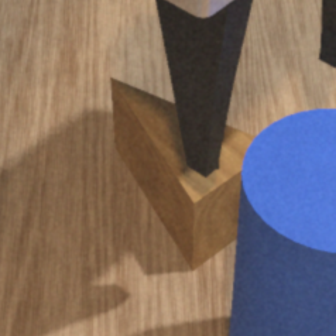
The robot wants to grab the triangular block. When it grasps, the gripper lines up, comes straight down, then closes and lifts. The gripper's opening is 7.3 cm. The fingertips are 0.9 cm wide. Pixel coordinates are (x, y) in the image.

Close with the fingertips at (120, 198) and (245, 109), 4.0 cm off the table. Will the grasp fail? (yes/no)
no
